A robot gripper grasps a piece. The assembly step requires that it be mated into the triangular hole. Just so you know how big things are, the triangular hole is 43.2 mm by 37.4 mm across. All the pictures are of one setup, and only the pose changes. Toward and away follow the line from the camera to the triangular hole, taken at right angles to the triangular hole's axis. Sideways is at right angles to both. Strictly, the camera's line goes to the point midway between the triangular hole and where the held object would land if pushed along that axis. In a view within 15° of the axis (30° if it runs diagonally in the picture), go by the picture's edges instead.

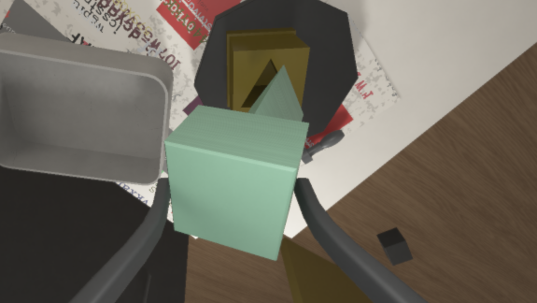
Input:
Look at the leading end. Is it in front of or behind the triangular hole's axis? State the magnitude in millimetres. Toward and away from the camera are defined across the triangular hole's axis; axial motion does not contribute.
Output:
in front, 0.8 mm
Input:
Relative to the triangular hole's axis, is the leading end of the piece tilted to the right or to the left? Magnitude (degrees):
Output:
right, 19°

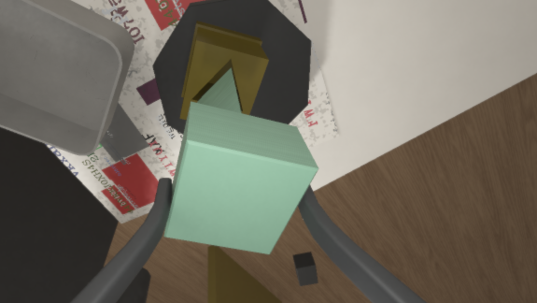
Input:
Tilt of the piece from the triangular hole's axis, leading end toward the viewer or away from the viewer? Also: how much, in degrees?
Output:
0°
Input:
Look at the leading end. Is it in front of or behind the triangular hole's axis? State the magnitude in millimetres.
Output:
behind, 0.5 mm
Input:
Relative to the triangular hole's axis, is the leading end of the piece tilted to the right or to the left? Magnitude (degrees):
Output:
0°

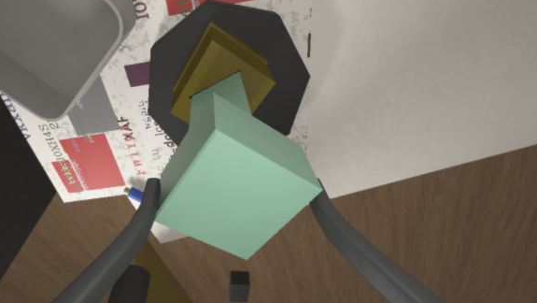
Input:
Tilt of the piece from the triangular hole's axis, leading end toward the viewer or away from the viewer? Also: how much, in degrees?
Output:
0°
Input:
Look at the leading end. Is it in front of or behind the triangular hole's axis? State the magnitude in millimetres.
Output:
in front, 0.9 mm
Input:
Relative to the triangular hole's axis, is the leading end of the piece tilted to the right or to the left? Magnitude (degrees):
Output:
0°

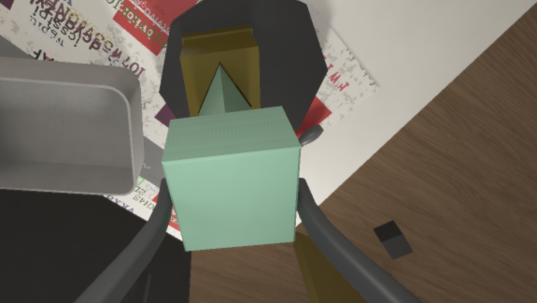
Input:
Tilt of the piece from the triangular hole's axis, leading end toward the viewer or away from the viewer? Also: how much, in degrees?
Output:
0°
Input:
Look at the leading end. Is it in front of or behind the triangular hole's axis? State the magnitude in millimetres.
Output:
in front, 0.3 mm
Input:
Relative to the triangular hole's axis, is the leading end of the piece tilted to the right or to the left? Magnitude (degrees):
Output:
0°

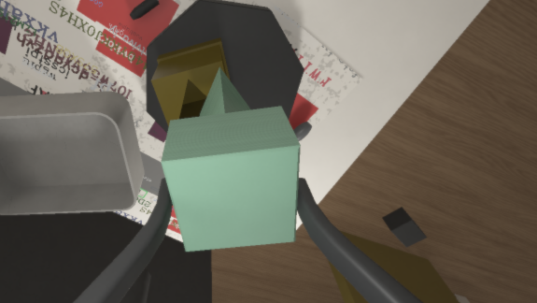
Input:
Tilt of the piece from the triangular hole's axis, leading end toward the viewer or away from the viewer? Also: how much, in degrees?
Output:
0°
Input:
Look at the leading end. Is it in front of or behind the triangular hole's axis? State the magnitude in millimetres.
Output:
in front, 12.5 mm
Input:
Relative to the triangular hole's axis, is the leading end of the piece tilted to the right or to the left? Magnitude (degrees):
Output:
0°

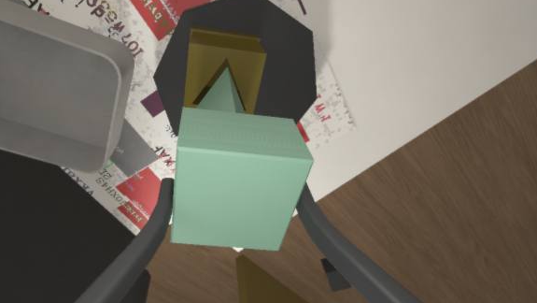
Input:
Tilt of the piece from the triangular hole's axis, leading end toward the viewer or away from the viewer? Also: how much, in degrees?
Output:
toward, 2°
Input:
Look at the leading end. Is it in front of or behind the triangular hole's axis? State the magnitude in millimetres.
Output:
behind, 2.9 mm
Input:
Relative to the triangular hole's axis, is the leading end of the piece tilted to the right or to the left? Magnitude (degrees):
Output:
0°

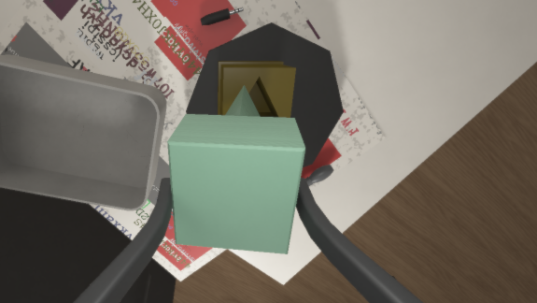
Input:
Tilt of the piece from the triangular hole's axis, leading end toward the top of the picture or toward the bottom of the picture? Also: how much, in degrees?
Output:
up, 5°
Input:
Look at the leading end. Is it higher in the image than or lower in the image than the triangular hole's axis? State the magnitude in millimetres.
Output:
lower, 2.2 mm
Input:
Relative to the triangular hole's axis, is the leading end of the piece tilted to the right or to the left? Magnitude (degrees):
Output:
right, 8°

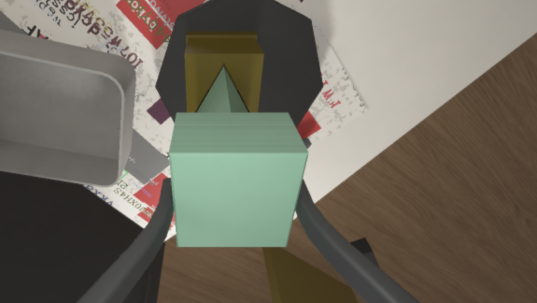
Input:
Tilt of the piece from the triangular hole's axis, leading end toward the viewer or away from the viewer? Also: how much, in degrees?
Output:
0°
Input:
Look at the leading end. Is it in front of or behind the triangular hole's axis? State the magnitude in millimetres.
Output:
0.0 mm
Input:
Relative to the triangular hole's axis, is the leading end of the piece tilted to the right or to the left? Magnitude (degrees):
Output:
0°
